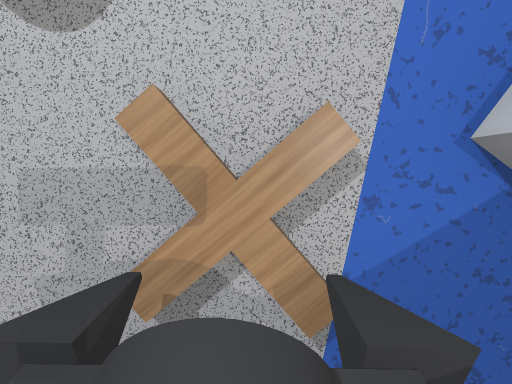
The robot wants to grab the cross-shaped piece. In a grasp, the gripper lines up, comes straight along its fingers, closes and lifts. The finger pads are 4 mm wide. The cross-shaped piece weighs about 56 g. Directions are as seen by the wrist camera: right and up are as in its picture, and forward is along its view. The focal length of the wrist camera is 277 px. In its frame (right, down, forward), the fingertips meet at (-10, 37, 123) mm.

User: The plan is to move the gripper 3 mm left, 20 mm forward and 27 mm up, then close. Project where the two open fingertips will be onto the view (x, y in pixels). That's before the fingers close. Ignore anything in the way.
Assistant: (151, 210) and (310, 212)

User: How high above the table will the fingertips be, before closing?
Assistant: 9 mm

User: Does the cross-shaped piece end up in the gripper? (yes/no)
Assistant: yes
